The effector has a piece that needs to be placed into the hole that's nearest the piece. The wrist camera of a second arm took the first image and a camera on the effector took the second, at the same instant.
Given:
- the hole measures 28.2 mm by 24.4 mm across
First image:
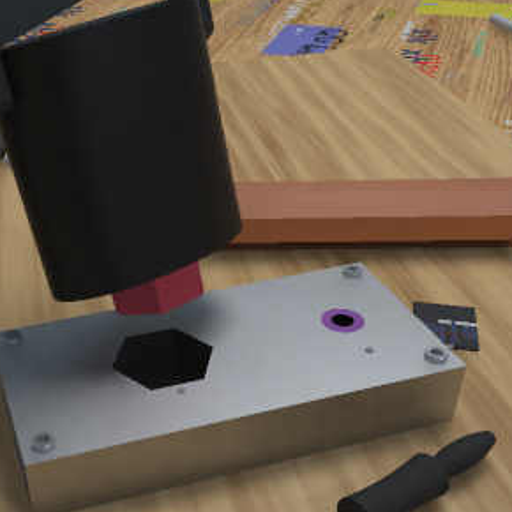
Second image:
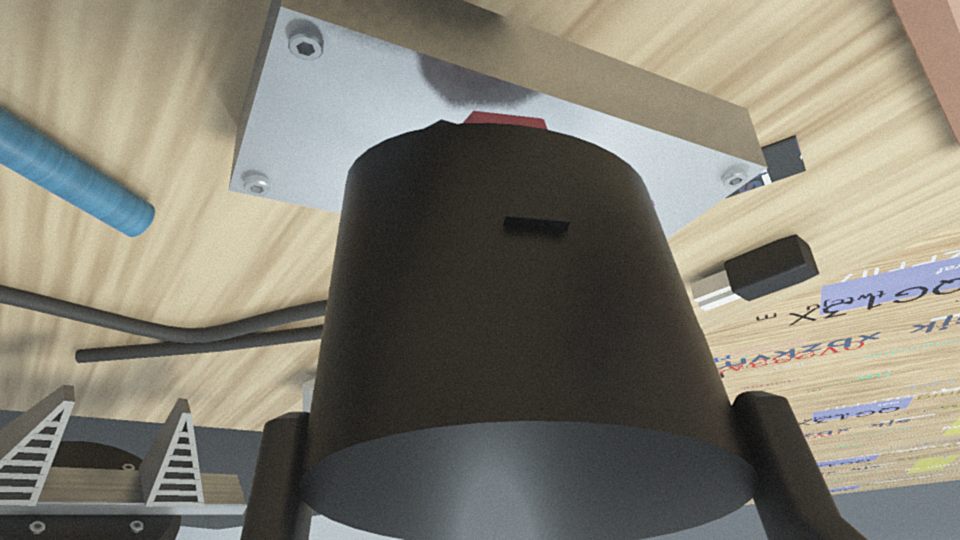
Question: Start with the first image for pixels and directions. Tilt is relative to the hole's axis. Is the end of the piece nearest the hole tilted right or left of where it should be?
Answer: right
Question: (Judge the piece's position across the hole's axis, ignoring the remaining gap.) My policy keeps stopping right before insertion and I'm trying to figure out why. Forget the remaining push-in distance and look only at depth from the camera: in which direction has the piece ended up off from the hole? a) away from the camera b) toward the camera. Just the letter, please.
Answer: a
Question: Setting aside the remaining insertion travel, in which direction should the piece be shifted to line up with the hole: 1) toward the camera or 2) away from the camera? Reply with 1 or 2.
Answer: 1
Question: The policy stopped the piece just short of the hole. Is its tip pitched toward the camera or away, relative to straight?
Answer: Its tip is pitched toward the camera.
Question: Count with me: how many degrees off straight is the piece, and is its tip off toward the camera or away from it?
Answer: 12 degrees, toward the camera.
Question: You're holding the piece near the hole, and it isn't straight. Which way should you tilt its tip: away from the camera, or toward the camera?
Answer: away
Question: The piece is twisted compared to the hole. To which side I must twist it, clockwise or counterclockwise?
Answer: Clockwise
